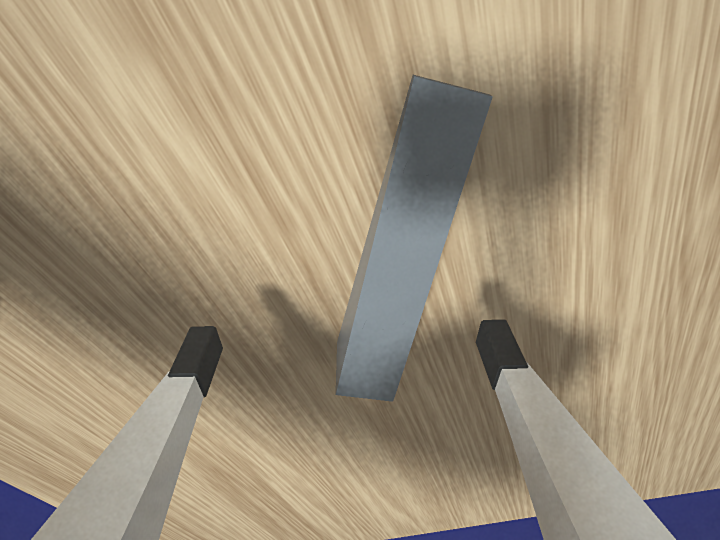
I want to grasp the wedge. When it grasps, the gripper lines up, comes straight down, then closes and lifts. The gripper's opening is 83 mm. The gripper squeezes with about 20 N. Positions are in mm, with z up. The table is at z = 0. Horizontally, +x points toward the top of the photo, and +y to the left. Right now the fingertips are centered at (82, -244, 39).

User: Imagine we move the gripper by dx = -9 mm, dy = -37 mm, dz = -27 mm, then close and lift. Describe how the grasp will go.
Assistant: It's held firmly, and lifts cleanly.

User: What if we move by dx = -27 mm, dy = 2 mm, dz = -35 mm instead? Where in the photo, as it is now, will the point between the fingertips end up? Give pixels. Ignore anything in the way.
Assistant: (346, 317)
